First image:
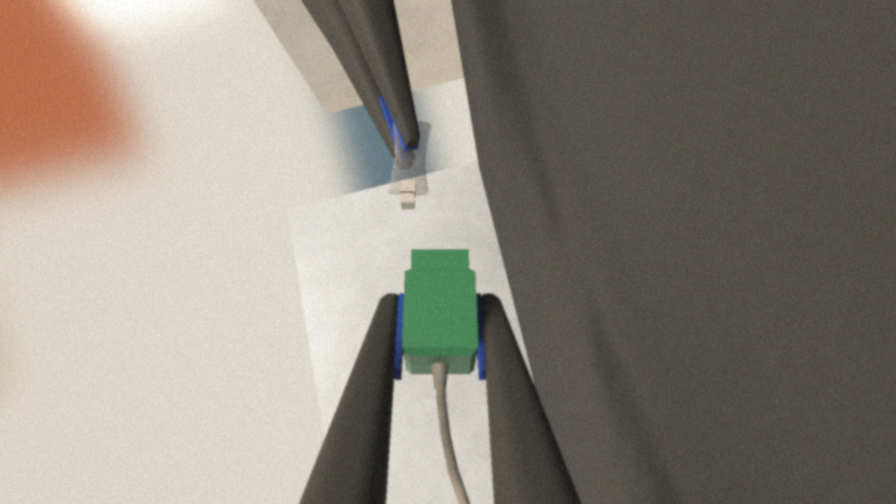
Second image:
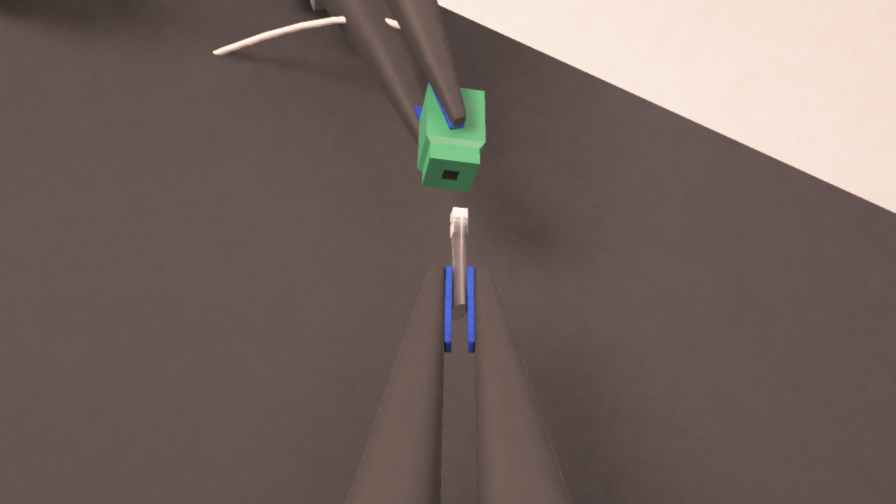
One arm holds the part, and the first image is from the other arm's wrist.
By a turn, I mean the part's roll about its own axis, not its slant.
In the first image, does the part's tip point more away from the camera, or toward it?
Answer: Toward
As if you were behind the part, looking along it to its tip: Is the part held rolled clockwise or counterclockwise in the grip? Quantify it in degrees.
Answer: 11 degrees clockwise
